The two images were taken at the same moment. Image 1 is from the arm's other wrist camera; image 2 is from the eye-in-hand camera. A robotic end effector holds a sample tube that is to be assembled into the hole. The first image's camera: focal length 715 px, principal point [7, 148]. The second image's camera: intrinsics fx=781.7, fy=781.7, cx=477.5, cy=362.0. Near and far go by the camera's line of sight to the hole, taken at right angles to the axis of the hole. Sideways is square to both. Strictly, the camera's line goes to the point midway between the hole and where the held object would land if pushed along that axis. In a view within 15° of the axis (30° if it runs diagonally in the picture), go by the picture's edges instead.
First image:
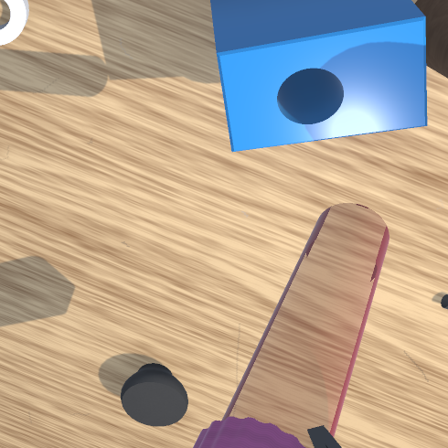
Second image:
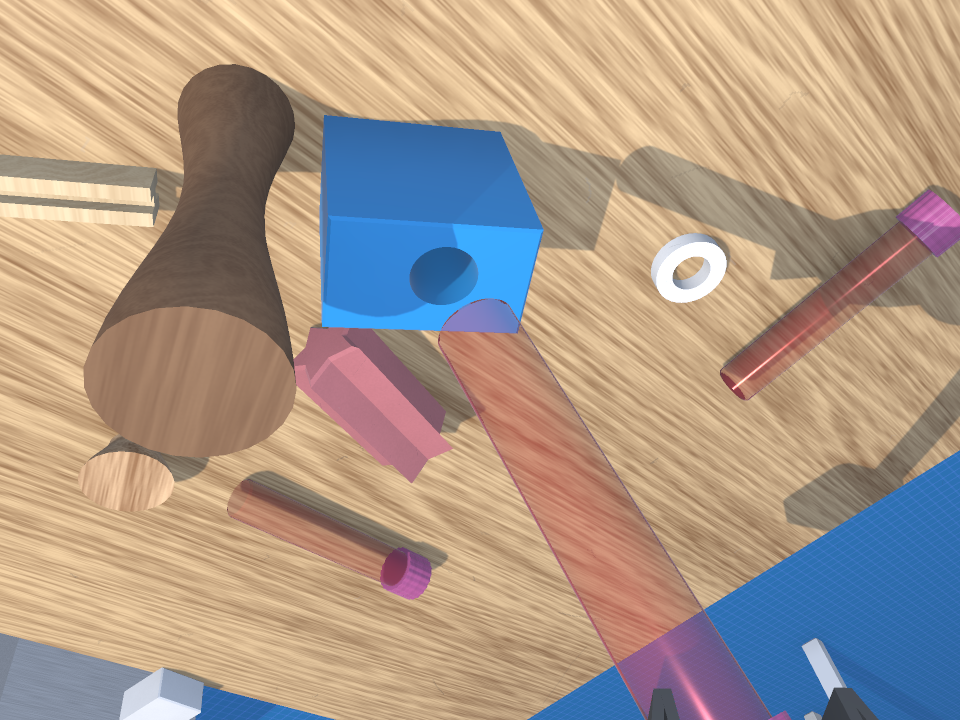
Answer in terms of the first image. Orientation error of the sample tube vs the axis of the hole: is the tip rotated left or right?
Right
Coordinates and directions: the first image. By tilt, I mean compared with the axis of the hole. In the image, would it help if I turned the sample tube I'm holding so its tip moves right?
No
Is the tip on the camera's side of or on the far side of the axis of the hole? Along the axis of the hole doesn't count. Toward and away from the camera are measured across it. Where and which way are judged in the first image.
Far side
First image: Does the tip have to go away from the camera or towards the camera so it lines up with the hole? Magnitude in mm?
17.4 mm towards
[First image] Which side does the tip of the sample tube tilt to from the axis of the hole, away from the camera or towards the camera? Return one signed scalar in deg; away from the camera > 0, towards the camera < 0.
14
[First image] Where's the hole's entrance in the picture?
[310, 96]
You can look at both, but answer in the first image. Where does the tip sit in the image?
[352, 231]
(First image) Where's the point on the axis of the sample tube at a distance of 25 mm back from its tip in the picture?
[333, 280]
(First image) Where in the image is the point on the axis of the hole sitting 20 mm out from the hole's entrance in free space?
[321, 128]
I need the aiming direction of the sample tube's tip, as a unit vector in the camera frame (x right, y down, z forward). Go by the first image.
[0.54, -0.35, 0.77]
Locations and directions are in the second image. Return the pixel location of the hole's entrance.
[444, 276]
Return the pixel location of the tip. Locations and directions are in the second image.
[473, 324]
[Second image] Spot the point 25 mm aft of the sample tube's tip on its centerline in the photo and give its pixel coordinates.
[529, 419]
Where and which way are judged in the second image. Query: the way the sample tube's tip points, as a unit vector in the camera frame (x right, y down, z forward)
[-0.43, -0.74, 0.51]
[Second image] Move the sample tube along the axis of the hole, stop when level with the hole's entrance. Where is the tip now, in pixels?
[445, 217]
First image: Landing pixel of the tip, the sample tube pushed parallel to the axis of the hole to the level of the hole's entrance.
[322, 146]
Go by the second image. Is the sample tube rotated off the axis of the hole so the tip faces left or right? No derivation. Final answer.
Left
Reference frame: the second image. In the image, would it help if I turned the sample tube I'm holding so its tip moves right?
Yes
